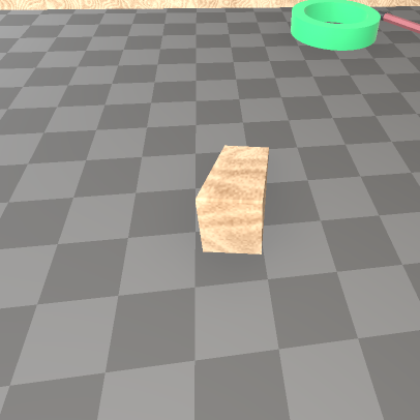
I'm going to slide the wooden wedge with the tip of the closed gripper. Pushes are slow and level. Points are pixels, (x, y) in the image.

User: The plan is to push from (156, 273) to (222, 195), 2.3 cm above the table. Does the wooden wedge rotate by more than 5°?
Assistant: No.
